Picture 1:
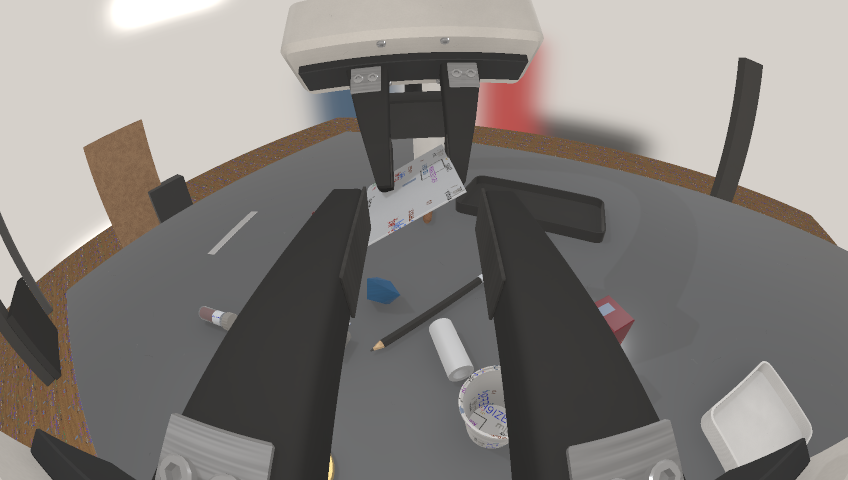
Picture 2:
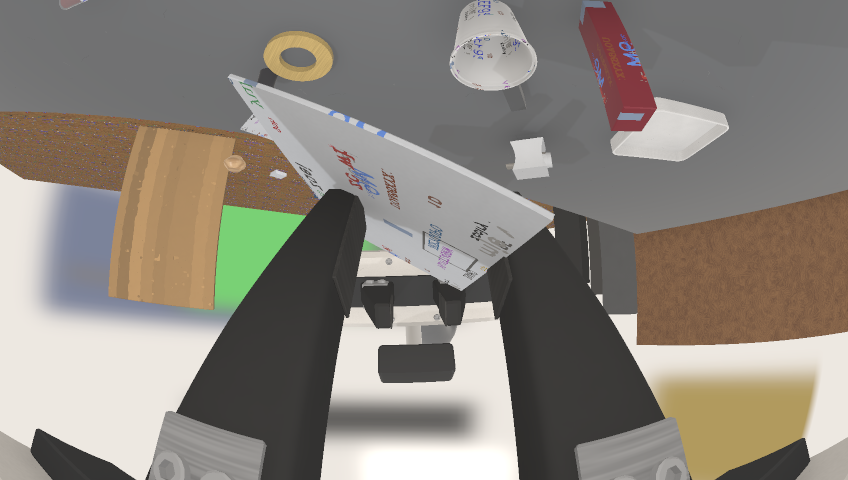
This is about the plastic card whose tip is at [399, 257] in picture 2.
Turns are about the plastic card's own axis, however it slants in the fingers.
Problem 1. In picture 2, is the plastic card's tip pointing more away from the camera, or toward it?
away

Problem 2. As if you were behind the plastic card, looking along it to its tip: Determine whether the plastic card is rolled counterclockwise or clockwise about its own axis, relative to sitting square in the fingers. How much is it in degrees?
clockwise, 28°
